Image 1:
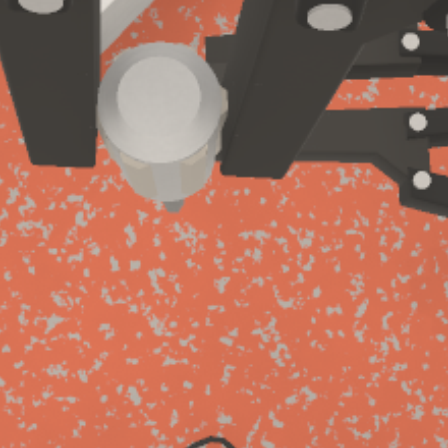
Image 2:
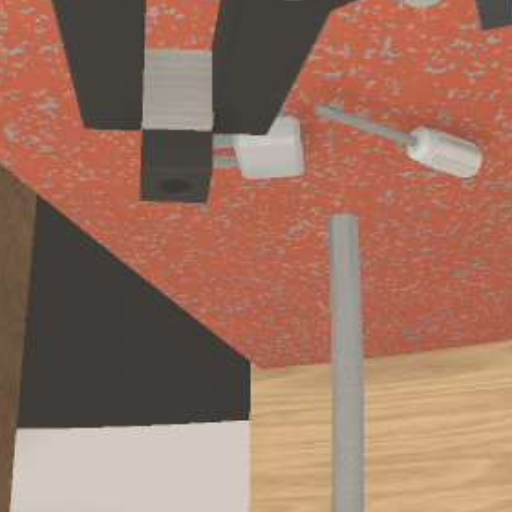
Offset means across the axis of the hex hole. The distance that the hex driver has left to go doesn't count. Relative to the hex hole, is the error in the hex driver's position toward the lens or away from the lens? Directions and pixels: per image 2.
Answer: Away from the lens
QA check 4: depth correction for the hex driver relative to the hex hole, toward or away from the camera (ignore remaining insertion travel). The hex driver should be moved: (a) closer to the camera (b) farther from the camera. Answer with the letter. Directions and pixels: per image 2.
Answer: a
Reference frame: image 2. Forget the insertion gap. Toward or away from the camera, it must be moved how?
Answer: Toward the camera
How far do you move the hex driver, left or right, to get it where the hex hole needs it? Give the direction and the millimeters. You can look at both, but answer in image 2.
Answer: 28.5 mm left
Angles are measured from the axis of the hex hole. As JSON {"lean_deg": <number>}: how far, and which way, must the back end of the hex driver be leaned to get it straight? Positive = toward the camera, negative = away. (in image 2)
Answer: {"lean_deg": 4.6}
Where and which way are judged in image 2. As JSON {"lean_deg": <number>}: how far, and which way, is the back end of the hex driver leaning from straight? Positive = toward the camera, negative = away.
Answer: {"lean_deg": -4.6}
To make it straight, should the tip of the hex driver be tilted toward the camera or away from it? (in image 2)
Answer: The tip should be tilted 4.6° away from the camera.
